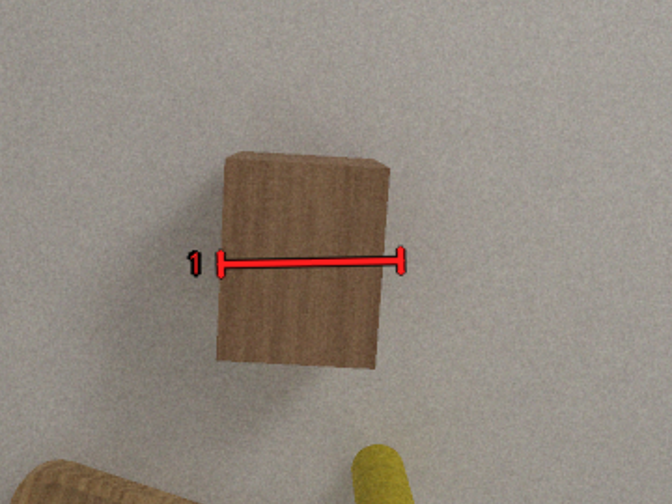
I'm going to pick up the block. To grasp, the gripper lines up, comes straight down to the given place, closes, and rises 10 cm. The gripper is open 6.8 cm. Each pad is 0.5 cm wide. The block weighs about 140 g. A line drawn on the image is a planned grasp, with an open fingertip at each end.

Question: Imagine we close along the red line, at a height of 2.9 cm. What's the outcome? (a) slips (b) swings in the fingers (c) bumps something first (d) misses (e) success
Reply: e
